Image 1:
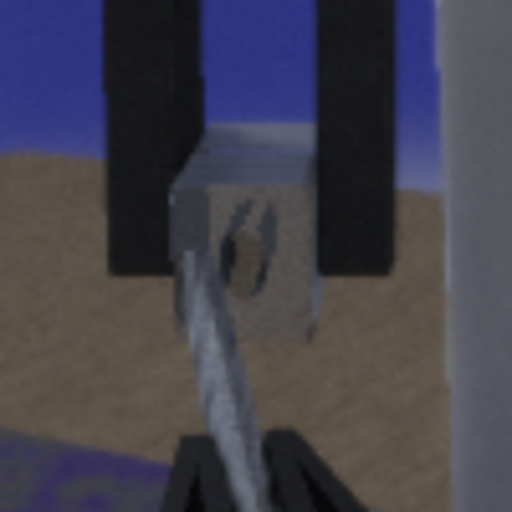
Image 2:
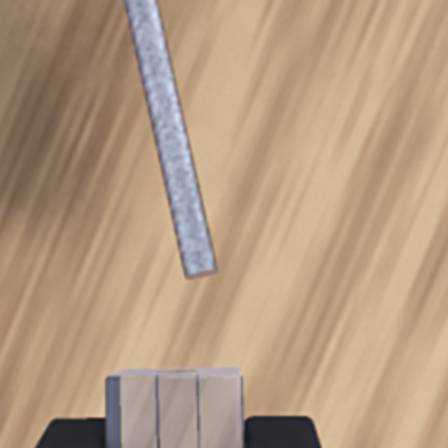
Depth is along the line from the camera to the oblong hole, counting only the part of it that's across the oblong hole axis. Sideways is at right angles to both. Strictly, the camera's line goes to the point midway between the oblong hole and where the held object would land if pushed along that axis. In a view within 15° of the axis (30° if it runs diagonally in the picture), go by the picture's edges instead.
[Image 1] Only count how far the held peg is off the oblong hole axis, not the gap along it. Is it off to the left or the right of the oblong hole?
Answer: left
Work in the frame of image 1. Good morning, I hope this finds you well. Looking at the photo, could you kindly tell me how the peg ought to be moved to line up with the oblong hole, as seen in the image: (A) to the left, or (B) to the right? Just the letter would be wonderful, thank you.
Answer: B
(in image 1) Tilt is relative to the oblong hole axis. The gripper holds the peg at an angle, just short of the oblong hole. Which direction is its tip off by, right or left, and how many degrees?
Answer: Left, 11 degrees
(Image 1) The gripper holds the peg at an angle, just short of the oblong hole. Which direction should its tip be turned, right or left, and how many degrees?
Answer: Right, 11 degrees
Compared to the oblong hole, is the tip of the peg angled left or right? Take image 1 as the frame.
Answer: Left.
